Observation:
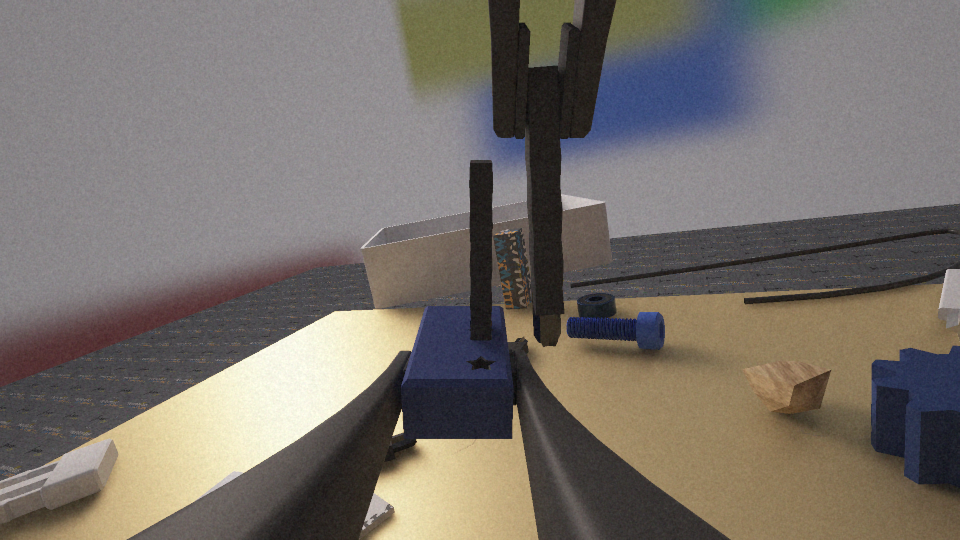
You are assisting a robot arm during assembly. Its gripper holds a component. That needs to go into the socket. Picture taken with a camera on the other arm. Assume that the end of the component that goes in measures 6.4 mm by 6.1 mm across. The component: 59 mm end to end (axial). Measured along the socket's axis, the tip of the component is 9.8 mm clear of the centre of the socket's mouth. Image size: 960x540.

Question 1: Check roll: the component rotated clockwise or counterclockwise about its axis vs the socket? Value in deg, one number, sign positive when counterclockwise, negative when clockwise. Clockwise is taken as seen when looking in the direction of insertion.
-1
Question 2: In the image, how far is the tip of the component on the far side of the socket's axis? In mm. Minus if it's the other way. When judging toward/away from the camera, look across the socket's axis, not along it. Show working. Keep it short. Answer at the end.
Tip at (548, 343), socket at (481, 363)
Gap along the axis ≈ 9.8 mm
Pushed straight in, it lands at (546, 380)
Its miss has a component of 14.2 px towards the camera
Scale that way ≈ 2.04 px/mm
Offset = 14.2 / 2.04 = 7.0 mm
=> -7.0
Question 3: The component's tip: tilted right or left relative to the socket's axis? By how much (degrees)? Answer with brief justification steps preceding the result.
Tip at (548, 343)
50 mm back along its center line: (540, 117)
If it were straight, that would be at (559, 117)
The difference has a component of 18.2 px left
At about 5.01 px/mm, that's 18.2 / 5.01 = 3.6 mm
Its tail end leans asin(3.6 / 50) = 4° that way, so its tip points right
=> right, 4 degrees
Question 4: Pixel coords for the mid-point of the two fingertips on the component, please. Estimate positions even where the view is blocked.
(539, 131)
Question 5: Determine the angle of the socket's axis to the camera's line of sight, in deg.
61 degrees
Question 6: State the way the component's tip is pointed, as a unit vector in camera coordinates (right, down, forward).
[0.07, 0.95, 0.29]
